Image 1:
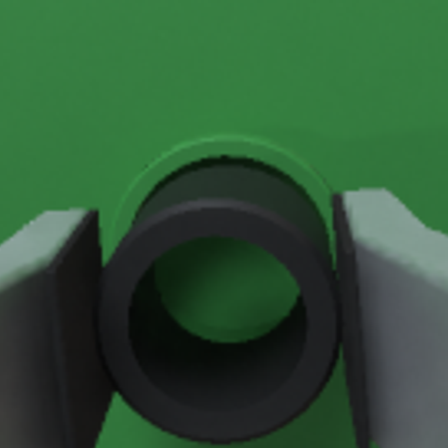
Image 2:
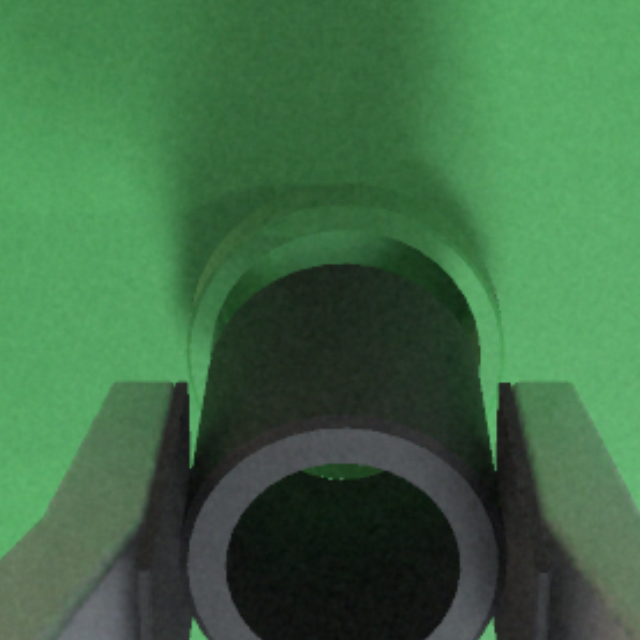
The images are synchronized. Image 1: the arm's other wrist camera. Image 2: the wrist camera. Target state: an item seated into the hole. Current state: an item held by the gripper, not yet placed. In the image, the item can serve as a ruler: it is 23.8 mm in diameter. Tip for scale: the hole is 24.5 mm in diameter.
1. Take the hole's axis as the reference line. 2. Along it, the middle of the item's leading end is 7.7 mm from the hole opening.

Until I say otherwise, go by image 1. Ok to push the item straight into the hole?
Yes. It's lined up and straight, so guide it straight in.
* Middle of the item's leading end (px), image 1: (228, 269)
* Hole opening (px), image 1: (228, 258)
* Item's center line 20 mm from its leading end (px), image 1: (221, 303)
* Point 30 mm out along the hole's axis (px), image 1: (218, 306)
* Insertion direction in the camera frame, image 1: [-0.11, -0.02, 0.99]
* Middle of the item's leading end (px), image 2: (343, 392)
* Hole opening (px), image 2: (345, 358)
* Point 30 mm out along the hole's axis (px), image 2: (345, 515)
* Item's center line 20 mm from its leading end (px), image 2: (343, 499)
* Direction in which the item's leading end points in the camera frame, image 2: [0.00, -0.41, 0.91]
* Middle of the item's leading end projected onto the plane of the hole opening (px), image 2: (343, 357)
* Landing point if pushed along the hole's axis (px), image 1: (230, 258)

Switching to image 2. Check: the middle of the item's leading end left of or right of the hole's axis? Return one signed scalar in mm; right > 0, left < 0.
-0.2
